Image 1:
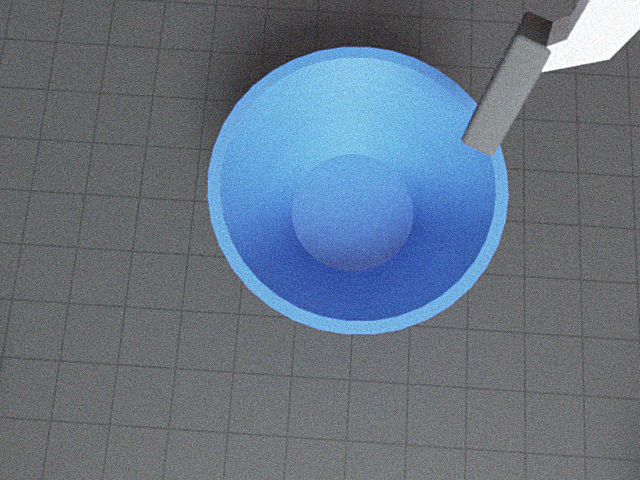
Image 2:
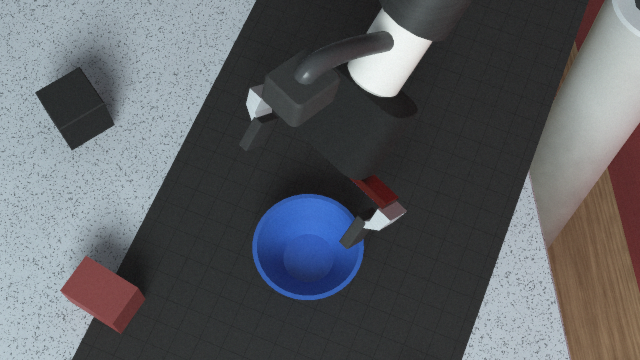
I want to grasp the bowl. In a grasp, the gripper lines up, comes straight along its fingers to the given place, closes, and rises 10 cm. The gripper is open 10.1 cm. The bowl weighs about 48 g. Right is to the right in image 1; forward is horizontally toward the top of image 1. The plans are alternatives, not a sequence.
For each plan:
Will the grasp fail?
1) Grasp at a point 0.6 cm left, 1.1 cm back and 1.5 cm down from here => Yes.
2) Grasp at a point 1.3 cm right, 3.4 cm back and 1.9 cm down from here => No.
